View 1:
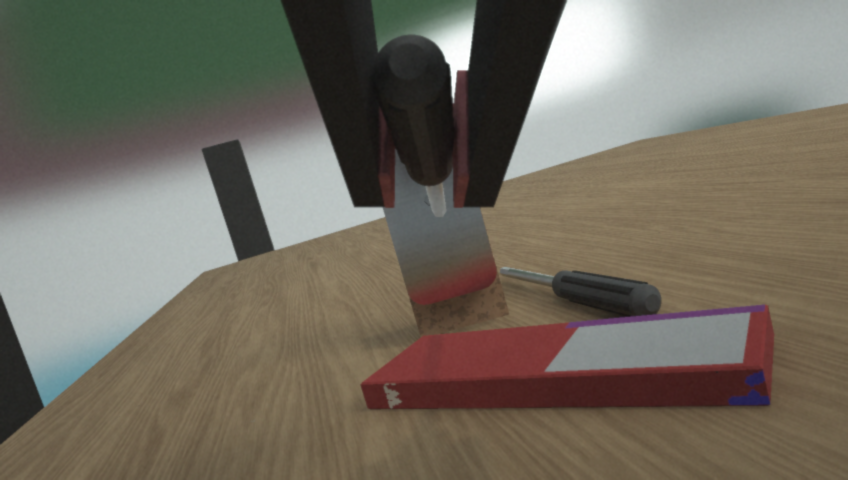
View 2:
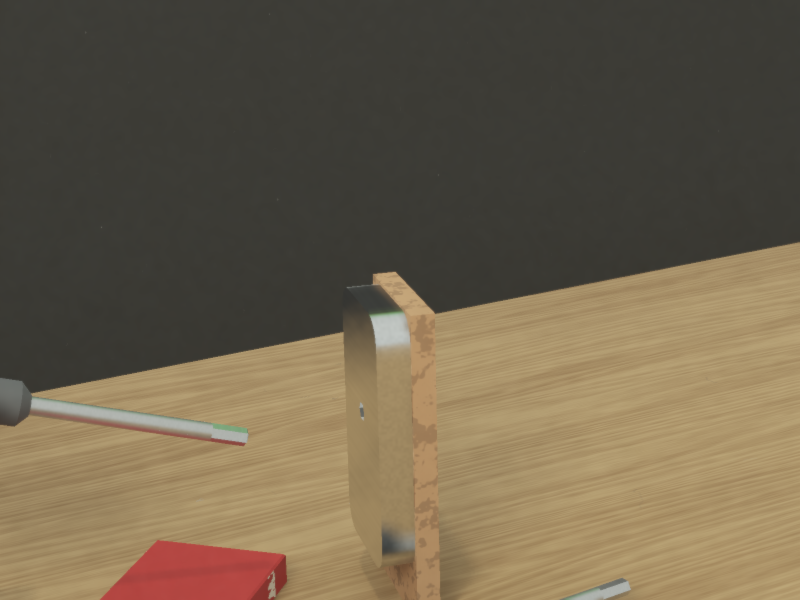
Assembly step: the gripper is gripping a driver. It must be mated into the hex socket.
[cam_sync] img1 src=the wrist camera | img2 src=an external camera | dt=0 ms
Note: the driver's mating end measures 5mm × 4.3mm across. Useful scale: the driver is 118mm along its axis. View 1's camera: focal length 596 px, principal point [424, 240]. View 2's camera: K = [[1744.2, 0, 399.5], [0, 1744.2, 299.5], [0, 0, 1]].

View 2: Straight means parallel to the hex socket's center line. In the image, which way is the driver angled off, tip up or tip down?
Tip down
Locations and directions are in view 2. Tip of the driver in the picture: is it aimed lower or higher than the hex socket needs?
lower
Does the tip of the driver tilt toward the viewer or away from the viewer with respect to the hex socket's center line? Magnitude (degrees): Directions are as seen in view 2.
7° away
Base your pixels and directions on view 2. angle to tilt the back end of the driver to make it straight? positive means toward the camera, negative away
-7°
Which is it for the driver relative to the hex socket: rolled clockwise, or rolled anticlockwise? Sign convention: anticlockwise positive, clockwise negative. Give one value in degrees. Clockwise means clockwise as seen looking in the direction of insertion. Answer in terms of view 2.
-16
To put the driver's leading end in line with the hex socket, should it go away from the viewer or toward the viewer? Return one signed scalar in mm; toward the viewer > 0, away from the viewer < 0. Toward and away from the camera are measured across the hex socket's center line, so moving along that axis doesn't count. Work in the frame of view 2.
-1.1
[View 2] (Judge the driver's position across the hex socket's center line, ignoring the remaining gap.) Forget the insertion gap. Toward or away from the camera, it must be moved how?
Away from the camera
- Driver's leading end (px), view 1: [439, 211]
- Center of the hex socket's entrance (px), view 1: [430, 199]
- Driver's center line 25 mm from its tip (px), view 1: [436, 195]
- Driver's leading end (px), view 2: [246, 437]
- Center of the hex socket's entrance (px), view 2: [361, 411]
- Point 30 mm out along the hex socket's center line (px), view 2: [253, 424]
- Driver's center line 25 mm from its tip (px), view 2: [155, 424]
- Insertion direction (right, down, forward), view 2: [0.96, -0.10, 0.24]
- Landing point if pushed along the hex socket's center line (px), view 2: [364, 422]
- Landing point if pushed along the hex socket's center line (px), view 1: [437, 204]
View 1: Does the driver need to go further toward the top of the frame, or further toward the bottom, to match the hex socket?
Further toward the top
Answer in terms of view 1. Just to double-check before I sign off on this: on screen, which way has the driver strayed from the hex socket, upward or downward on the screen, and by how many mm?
Downward, 1.9 mm
